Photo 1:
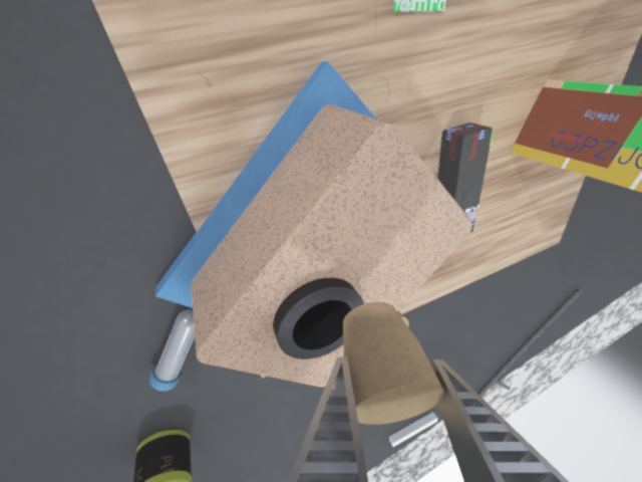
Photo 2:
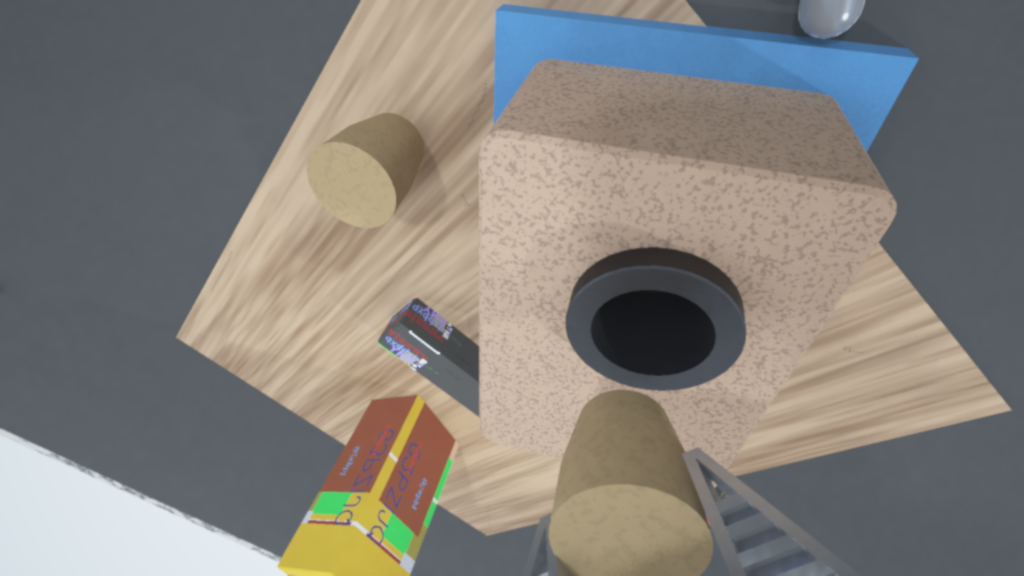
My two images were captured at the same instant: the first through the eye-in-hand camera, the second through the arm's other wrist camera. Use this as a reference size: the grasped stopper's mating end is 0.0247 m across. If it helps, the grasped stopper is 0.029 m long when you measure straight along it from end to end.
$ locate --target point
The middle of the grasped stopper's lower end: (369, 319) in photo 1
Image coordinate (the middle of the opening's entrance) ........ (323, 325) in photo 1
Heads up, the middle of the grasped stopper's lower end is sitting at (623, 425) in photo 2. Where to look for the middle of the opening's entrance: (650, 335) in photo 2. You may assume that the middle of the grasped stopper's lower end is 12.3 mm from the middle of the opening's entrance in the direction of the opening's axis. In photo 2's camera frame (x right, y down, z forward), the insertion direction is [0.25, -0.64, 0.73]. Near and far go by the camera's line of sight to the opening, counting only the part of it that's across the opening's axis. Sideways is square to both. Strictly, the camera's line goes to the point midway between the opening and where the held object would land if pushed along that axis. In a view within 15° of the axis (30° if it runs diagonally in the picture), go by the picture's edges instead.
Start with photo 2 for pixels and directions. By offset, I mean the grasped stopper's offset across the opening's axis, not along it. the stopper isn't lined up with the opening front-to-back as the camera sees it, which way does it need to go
forward, toward the camera

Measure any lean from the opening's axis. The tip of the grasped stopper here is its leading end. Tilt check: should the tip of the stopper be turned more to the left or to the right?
right

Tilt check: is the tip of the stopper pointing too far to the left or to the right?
left

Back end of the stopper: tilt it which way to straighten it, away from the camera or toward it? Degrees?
Away from the camera, 15°

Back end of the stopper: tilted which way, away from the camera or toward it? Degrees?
Toward the camera, 15°

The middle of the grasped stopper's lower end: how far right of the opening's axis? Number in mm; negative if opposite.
-4.0

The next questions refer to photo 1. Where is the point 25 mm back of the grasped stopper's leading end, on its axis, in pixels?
(393, 392)

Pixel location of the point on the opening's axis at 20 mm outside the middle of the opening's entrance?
(347, 368)

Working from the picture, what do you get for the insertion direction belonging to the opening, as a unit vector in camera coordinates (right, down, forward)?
[-0.39, -0.49, 0.78]

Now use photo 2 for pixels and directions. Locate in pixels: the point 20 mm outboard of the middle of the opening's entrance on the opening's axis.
(645, 414)

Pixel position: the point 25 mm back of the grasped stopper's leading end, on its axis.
(627, 525)

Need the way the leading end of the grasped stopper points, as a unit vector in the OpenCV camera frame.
[0.17, -0.43, 0.89]

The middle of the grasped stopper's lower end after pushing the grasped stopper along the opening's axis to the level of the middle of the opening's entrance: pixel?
(628, 381)

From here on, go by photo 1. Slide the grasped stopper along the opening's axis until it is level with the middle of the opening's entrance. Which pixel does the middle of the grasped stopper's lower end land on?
(353, 296)

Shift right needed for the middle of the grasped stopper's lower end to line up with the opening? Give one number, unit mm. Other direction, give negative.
-15.5

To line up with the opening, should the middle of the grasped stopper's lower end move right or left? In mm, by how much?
Left, 15.5 mm
